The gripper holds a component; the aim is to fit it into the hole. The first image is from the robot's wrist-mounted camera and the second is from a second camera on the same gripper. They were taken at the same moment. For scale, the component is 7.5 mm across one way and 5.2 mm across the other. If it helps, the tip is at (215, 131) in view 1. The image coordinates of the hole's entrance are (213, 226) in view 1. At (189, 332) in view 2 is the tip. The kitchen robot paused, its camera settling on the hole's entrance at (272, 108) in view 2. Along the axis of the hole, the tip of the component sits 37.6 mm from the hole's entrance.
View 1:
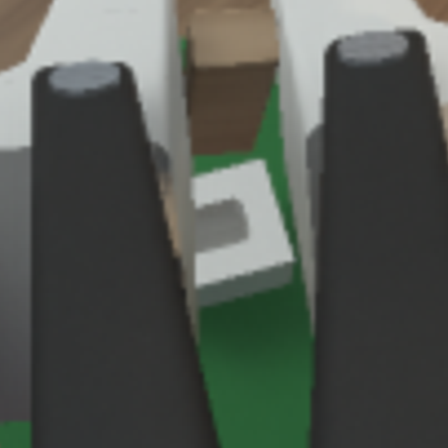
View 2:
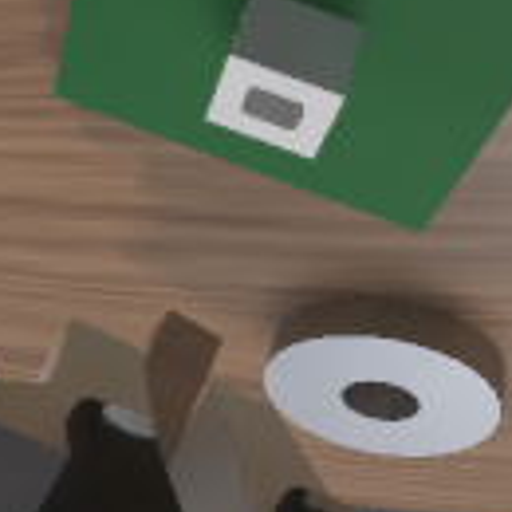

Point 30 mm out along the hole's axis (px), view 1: (208, 157)
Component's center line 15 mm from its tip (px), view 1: (225, 84)
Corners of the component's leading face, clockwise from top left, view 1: (177, 110), (250, 105), (254, 152), (180, 157)
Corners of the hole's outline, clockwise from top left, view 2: (250, 84), (307, 105), (294, 132), (239, 111)
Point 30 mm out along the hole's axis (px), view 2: (215, 283)
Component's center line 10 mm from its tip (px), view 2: (158, 399)
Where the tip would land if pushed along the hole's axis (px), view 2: (265, 107)
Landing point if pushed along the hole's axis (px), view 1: (221, 223)
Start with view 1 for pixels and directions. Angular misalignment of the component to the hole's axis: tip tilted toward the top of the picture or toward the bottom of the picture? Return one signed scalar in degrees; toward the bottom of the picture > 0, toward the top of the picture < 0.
-2
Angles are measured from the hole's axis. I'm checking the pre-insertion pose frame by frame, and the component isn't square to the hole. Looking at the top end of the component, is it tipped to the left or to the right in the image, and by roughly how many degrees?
To the right, about 4°
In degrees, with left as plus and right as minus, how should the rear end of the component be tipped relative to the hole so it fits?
+4°
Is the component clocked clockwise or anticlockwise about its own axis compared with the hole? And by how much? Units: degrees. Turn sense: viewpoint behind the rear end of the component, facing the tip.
10 degrees clockwise
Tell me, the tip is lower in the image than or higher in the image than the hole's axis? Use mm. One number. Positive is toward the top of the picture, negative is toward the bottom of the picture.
0.4
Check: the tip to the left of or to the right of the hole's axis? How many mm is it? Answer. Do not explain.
1.0 mm right
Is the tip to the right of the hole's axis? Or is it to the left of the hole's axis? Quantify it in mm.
1.0 mm right
